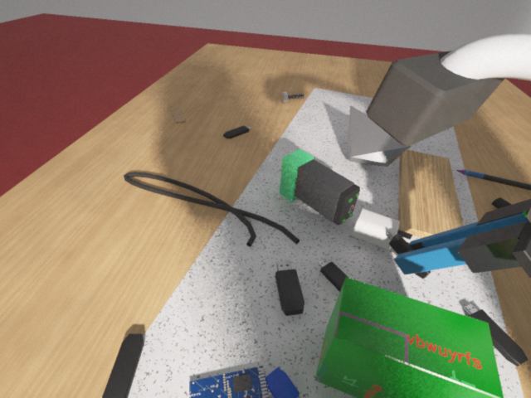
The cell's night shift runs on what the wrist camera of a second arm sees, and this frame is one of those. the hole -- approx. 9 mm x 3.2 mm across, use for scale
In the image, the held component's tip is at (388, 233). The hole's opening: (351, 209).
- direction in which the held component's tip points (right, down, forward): [-0.44, -0.68, 0.59]
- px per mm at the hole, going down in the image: 1.0
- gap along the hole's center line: 4.2 cm
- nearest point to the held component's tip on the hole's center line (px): (388, 233)
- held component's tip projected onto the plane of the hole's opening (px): (351, 209)

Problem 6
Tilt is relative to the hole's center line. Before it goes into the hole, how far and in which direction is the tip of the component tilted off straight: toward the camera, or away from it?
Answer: 8° away from the camera

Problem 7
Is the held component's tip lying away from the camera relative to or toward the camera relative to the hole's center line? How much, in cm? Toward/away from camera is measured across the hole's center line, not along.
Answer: Hard to tell from this view: probably between 0.6 cm toward and 0.8 cm away. A closer look or another angle would help.

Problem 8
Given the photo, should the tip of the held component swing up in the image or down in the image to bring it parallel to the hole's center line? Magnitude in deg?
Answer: down, 15 degrees

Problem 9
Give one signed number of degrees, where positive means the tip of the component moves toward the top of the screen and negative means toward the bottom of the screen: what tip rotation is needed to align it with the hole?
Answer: -15

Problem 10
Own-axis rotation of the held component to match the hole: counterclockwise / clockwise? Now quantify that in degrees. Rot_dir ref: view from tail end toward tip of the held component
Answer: Can't tell exactly from this view: somewhere between 12 degrees clockwise and 39 degrees counterclockwise. I'd look again from closer, or from another side.
